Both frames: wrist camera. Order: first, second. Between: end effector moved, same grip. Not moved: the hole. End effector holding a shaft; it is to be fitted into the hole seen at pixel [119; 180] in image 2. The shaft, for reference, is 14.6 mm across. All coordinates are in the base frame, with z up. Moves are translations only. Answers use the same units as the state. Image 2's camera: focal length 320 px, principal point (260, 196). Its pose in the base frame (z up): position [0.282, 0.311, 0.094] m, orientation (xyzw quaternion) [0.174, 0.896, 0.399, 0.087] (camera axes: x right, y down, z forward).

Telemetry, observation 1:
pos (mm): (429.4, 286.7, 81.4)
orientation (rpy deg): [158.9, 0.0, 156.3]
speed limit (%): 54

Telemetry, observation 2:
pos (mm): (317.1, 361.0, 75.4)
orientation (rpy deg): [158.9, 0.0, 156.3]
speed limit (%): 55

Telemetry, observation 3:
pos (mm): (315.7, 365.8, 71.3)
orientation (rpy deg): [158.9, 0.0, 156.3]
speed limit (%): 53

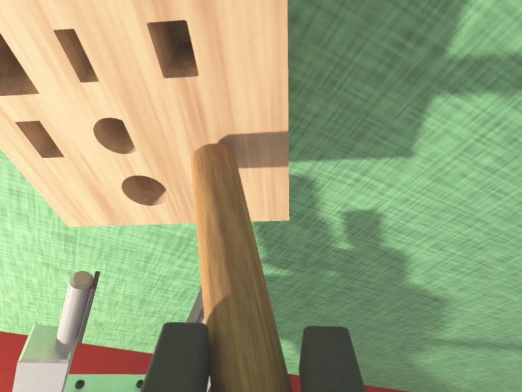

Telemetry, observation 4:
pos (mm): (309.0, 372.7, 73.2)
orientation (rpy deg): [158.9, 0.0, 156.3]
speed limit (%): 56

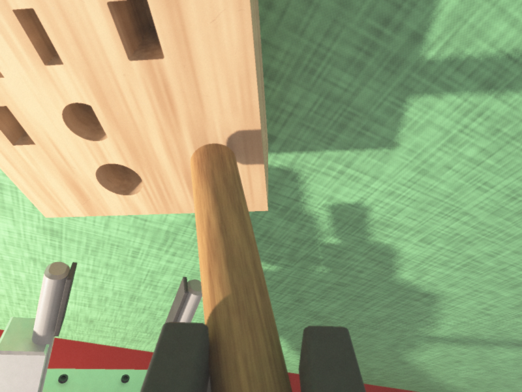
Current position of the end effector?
(309.0, 372.7, 73.2)
